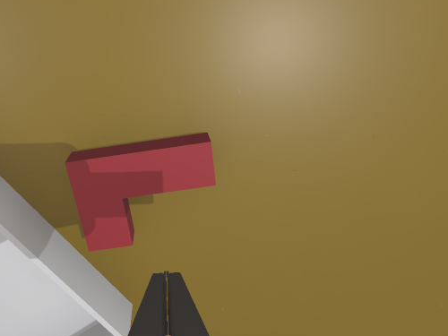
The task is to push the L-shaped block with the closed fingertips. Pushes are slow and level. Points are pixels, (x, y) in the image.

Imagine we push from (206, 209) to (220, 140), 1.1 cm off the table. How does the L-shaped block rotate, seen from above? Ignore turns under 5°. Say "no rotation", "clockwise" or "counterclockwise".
counterclockwise
